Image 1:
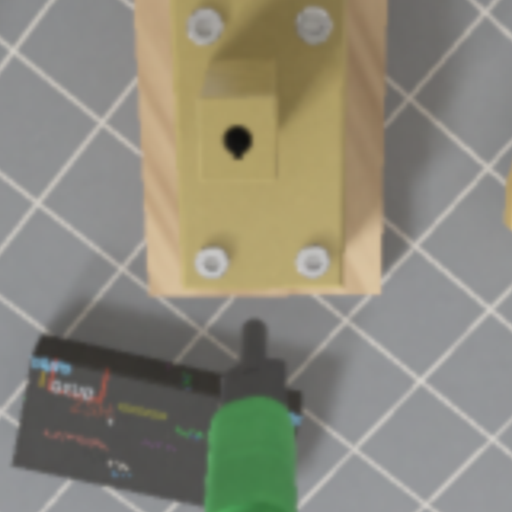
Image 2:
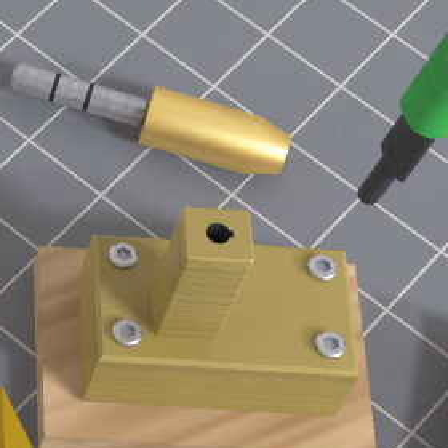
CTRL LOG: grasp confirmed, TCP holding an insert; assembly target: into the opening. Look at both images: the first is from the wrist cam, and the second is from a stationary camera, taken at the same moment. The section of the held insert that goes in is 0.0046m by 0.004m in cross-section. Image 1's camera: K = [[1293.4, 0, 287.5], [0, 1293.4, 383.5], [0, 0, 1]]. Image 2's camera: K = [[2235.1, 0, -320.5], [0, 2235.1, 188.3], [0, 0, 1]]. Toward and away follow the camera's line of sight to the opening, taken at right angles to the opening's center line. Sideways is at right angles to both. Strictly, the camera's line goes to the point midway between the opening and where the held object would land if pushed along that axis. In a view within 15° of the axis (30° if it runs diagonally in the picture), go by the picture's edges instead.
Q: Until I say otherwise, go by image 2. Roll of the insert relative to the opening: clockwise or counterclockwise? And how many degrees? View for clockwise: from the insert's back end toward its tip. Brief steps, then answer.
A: Across its tip, its midline runs from [363, 186] to [371, 205]
Matched to the opening, that would run from [366, 186] to [368, 205]
So it's rolled about 15° counterclockwise
Answer: counterclockwise, 15°
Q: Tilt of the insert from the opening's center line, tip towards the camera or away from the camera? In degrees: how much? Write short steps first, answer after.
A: If it were straight, the insert would be seen about 36° from end-on
It's seen about 40° from end-on
Its back end leans 40 - 36 = 4° away from the camera, so its tip points towards the camera
Answer: towards, 4°
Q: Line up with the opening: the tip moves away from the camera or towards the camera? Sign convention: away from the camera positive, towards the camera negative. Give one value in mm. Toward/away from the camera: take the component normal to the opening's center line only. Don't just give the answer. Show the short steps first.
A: Image 2: tip at [367, 195], opening at [218, 233]
Image 1: tip at [254, 330], opening at [237, 140]
Let g be the gap along the axis, d the offset away from image 2's camera, and s the offset to the right in image 2
s ≈ 20.8 mm
In image 2 it looks 16.3 mm out along the axis: 0.56 g + 0.83 d - 0.04 s = 16.3
In image 1 it looks 5.7 mm across the axis (right is positive): 0.96 d - 0.29 s = 5.7
Solving: g = 12.5 mm, d = 12.2 mm
Answer: -12.2
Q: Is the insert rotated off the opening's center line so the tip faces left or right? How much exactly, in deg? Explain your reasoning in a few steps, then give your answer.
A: Tip at [367, 195]
30 mm back along its center line: [436, 102]
If it were straight, that would be at [417, 101]
The difference has a component of 17.4 px right
At about 6.21 px/mm, that's 17.4 / 6.21 = 2.8 mm
Its back end leans asin(2.8 / 30) = 5° that way, so its tip points left
Answer: left, 5°
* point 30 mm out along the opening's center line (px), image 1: [230, 196]
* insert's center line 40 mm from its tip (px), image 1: [251, 493]
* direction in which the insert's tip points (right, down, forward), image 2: [-0.12, 0.53, 0.84]
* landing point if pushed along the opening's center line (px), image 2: [349, 230]
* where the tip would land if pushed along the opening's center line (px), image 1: [255, 300]
